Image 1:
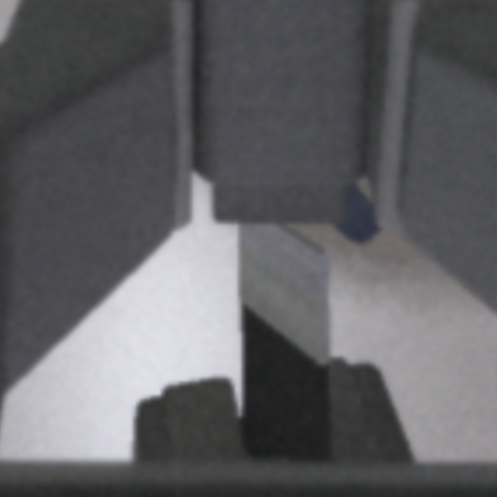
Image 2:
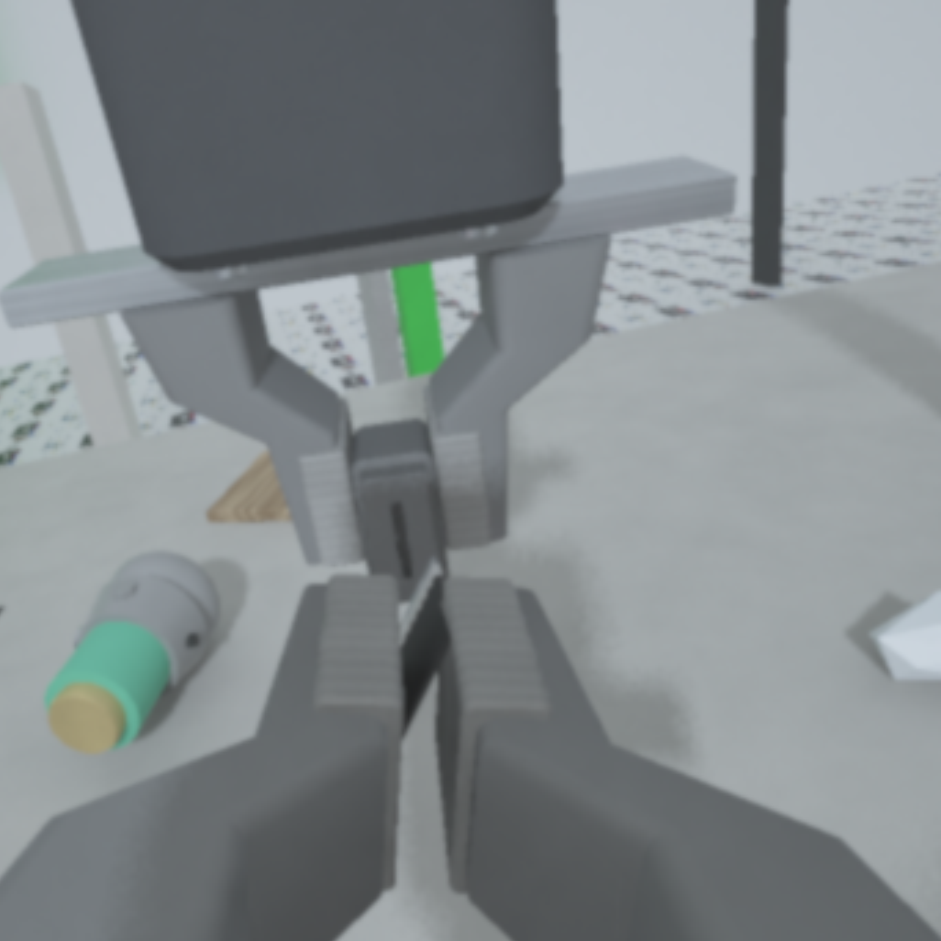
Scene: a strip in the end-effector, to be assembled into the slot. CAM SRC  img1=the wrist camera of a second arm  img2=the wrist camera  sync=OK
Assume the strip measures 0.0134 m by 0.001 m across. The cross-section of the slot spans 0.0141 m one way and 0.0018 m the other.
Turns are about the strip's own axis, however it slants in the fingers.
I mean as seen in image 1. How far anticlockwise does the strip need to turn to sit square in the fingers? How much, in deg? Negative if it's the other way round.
-24

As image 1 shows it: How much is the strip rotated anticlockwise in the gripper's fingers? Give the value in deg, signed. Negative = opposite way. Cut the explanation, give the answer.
24

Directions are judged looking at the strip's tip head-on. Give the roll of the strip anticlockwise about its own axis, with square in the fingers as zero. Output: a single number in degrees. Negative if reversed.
24
